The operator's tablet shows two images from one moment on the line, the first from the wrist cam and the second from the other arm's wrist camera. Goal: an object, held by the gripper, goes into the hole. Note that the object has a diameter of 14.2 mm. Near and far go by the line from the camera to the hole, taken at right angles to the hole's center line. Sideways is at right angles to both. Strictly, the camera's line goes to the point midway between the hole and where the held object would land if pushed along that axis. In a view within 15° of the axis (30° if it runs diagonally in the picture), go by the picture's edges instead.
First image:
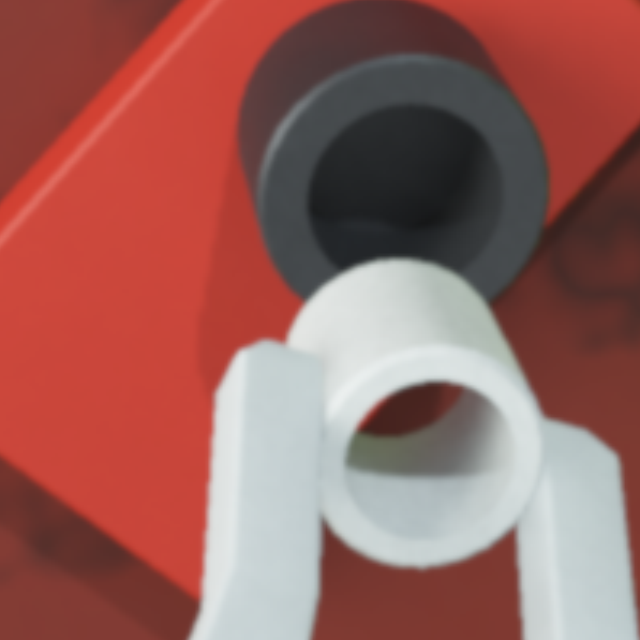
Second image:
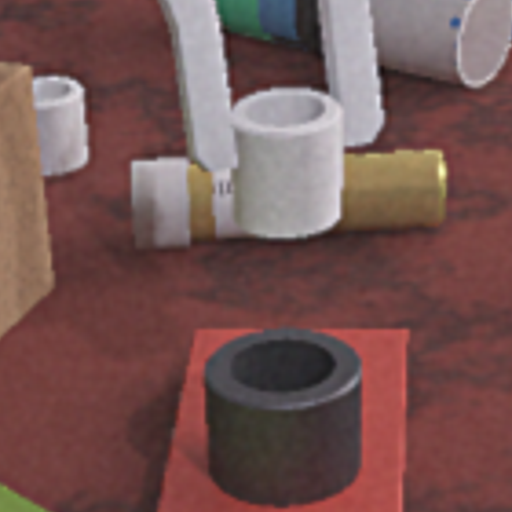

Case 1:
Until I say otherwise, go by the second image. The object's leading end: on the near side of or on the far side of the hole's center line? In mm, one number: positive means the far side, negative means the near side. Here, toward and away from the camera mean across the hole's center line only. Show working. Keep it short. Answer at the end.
The second image: leading end at (286, 212), hole at (282, 365)
The first image: leading end at (392, 363), hole at (406, 198)
Let g be the gap along the axis, d the offset away from the second image's camera, and s the offset to the right in the second image
s ≈ 0.9 mm
In the second image it looks 19.9 mm out along the axis: 0.87 g + 0.5 d = 19.9
In the first image it looks -5.2 mm across the axis (right is positive): -0.88 d - 0.48 s = -5.2
Solving: g = 19.8 mm, d = 5.4 mm
Answer: 5.4

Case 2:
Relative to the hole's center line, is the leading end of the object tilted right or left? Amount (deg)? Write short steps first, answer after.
Leading end at (286, 212)
10 mm back along its center line: (285, 140)
If it were straight, that would be at (285, 140)
The difference has a component of 0.4 px right
At about 7.86 px/mm, that's 0.4 / 7.86 = 0.1 mm
Its back end leans asin(0.1 / 10) = 1° that way, so its leading end points left
Answer: left, 1°
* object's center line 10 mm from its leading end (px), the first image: (418, 430)
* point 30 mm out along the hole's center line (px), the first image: (485, 373)
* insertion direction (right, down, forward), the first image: [-0.17, -0.24, 0.96]
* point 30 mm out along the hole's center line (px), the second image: (278, 157)
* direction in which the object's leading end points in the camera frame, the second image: [0.09, 0.77, 0.63]
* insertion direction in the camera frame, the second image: [0.10, 0.78, 0.62]
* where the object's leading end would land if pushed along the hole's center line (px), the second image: (288, 345)
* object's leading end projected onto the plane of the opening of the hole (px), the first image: (350, 249)
